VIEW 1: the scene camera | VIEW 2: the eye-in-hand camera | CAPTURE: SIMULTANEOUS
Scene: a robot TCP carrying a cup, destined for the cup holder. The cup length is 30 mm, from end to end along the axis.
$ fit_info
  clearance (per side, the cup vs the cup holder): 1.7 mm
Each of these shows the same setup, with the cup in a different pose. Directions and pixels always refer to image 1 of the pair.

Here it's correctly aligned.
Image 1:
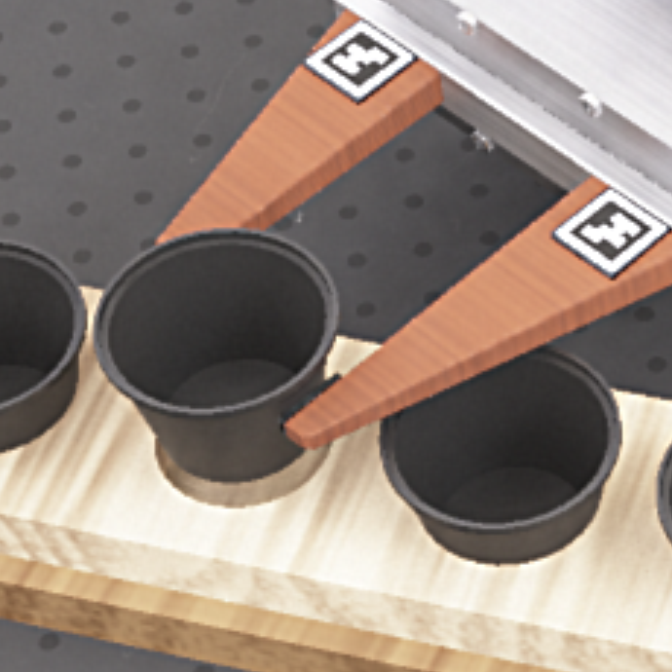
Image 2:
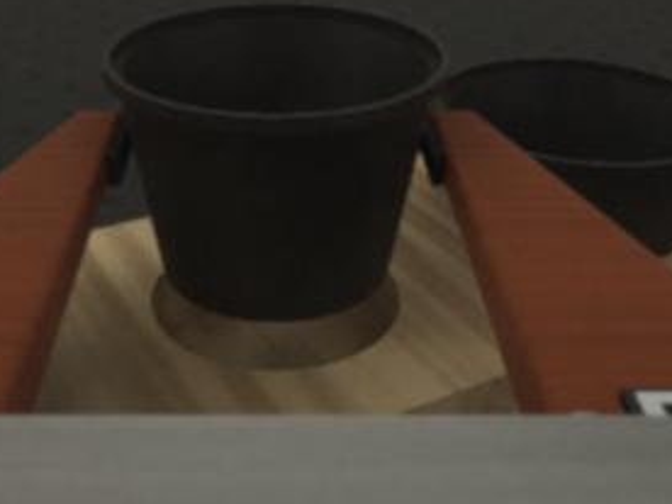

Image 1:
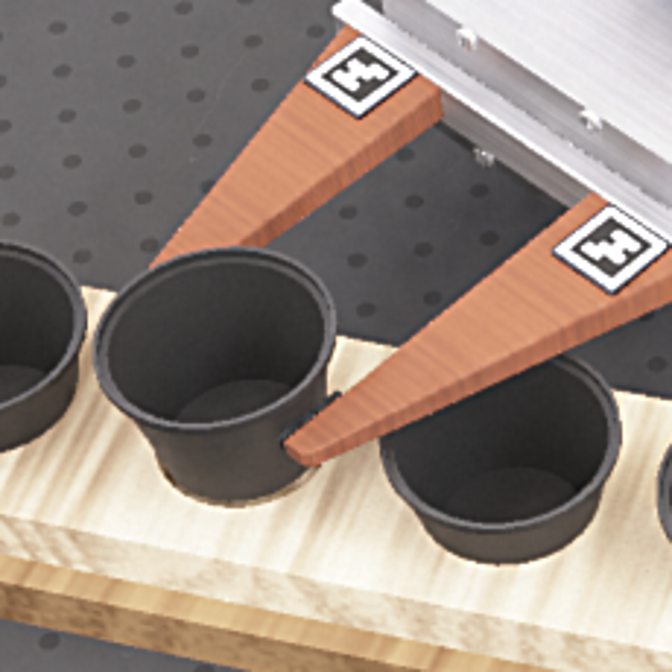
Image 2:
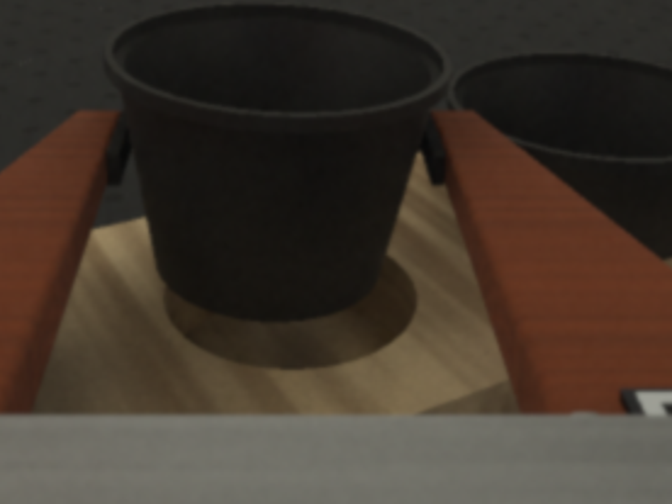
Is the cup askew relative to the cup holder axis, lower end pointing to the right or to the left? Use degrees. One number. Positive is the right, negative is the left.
1.8
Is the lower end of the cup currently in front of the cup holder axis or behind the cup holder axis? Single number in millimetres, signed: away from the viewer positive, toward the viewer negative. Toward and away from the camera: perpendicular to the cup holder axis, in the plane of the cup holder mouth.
-3.7
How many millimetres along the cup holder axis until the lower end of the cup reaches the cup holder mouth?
3.9 mm
